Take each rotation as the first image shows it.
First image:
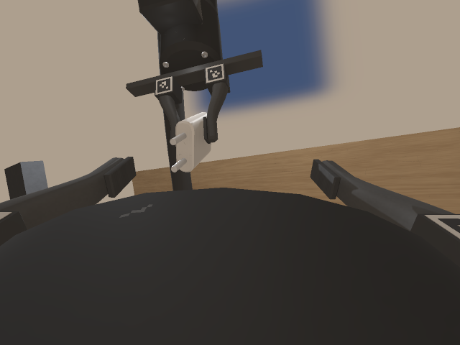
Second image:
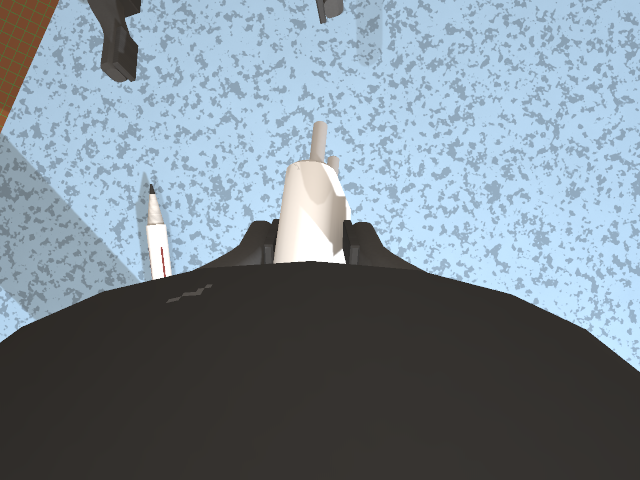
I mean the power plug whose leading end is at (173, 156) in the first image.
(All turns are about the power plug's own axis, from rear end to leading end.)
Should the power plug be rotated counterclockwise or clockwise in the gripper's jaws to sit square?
counterclockwise

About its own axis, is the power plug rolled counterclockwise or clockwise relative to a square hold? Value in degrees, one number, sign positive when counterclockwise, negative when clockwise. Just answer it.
-16.5

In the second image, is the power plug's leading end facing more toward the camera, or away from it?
away
